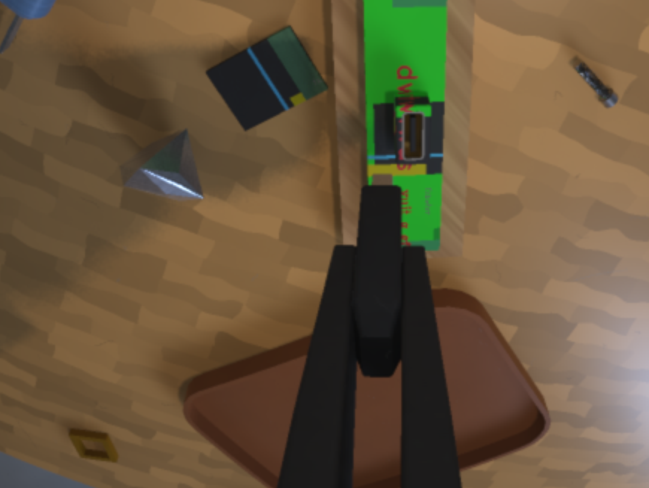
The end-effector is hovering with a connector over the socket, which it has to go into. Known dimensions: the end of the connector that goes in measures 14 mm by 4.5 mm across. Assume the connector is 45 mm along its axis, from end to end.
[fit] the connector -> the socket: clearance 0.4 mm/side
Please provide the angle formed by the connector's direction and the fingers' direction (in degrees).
6

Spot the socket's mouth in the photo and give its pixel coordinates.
[413, 136]

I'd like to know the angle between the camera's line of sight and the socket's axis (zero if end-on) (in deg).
29

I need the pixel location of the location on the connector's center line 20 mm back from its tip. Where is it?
[380, 259]

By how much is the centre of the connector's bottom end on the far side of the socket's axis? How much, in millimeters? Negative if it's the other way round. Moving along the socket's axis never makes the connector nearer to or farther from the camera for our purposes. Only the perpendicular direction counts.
-8.1

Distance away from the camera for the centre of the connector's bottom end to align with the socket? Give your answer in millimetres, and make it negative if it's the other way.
8.1

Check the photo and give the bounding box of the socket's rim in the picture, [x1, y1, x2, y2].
[404, 113, 422, 158]

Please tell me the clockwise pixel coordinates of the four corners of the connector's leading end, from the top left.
[372, 173], [392, 173], [393, 221], [373, 220]

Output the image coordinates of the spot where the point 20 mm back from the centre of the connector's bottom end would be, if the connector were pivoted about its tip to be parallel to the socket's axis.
[387, 253]

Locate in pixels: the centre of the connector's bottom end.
[383, 197]

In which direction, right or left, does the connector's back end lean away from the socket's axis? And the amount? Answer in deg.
4° left

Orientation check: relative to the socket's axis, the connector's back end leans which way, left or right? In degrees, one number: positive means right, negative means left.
-4

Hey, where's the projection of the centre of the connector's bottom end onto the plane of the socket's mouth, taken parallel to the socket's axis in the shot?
[377, 115]

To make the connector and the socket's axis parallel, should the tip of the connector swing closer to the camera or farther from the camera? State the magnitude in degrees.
5° farther

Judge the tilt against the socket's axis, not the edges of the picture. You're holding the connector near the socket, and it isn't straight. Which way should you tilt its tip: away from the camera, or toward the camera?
away

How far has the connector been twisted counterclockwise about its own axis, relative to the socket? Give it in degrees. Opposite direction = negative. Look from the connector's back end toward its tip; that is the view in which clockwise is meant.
0

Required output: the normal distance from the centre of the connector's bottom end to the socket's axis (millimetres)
12.5
